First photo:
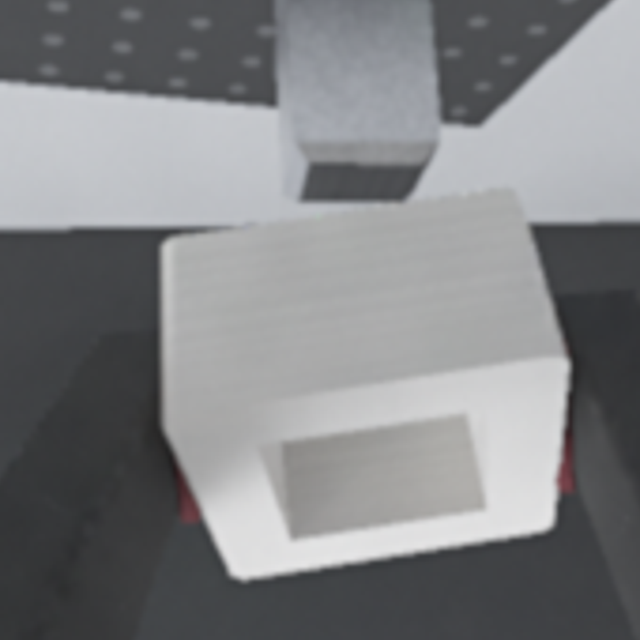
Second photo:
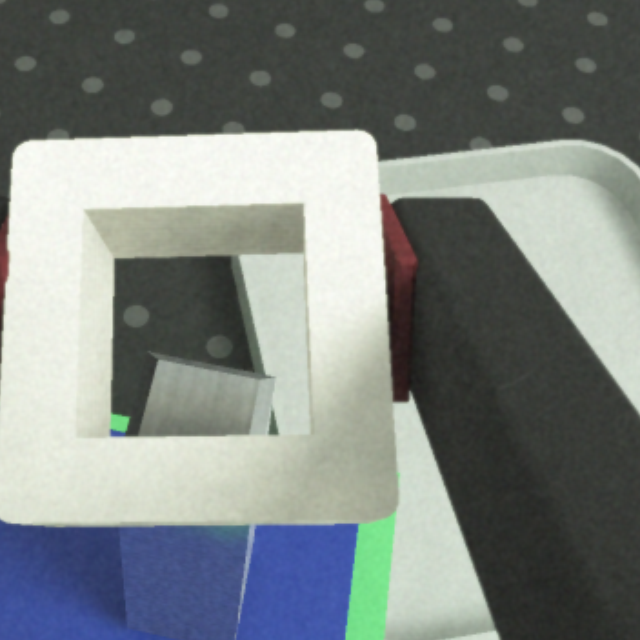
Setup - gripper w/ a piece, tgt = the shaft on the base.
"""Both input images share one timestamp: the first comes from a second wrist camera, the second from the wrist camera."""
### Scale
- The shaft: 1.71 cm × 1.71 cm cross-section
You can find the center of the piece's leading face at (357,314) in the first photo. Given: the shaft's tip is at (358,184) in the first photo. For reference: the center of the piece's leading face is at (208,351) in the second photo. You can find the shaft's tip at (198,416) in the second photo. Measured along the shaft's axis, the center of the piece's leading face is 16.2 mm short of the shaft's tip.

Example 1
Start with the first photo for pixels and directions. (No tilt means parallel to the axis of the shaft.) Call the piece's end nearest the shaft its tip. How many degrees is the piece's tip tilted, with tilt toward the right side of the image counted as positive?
-4°
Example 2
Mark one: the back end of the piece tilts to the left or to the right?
right
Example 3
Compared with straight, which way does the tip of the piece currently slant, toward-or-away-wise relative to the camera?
Away from the camera
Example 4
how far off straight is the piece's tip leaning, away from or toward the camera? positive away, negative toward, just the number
+21°
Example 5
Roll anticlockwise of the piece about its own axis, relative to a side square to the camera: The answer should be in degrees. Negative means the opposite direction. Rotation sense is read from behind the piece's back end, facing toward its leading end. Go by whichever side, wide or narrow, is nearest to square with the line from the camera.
1
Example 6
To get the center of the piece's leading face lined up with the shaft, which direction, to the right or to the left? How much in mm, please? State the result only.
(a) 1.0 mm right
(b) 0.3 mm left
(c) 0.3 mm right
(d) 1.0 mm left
a
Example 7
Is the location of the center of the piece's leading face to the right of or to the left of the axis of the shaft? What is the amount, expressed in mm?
1.0 mm left
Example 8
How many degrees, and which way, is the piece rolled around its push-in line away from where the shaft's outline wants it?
12° counterclockwise.
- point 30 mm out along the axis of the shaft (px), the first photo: (371,435)
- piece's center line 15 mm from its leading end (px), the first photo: (373,428)
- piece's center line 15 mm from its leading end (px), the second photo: (198,328)
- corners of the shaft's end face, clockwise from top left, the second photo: (158,359), (260,379), (240,477), (132,455)
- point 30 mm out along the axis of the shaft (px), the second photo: (203,281)
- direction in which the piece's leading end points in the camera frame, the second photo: [0.07, 0.36, 0.93]
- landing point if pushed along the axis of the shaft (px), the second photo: (205,418)
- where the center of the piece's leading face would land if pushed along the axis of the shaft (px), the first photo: (350,183)
